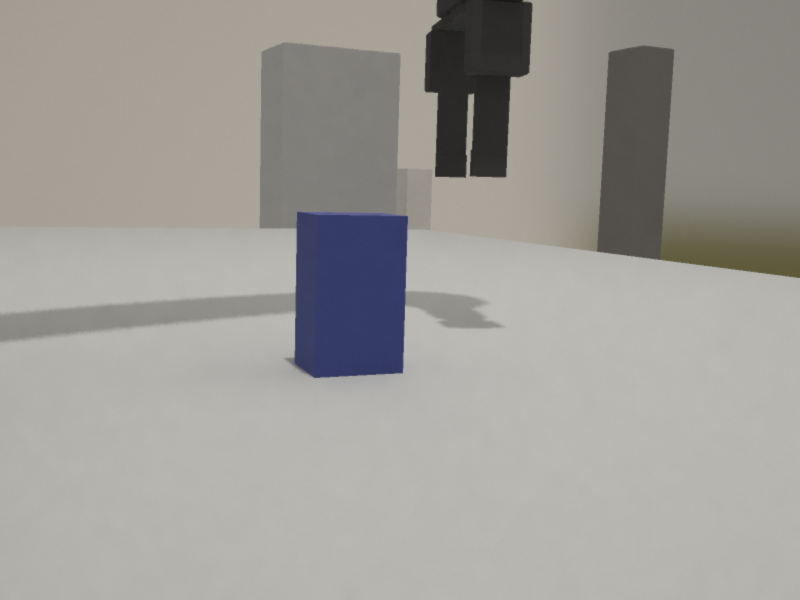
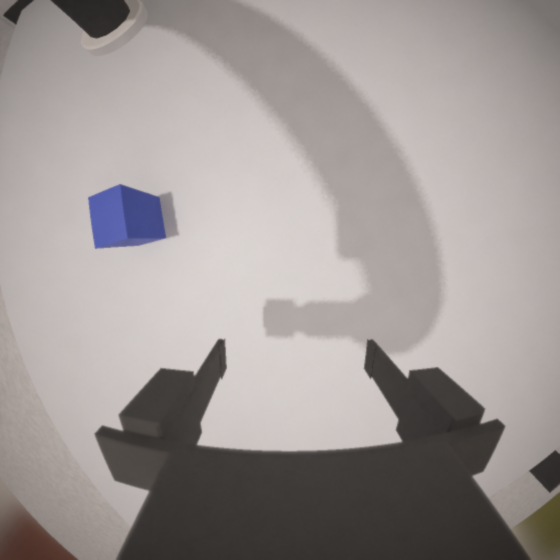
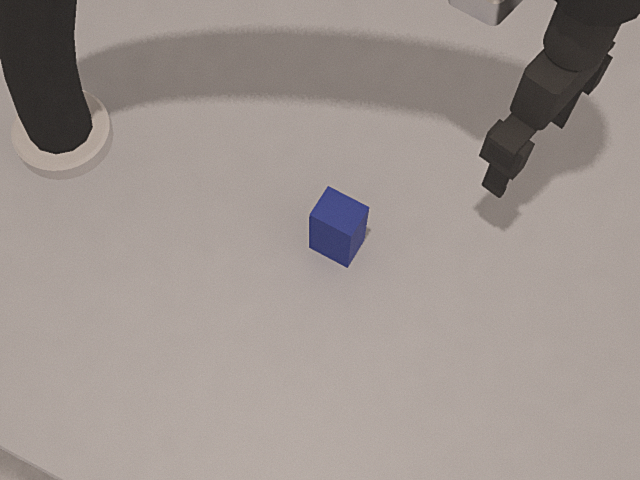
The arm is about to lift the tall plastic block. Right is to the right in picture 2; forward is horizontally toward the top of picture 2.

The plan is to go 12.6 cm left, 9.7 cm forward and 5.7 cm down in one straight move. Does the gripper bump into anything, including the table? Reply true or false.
true
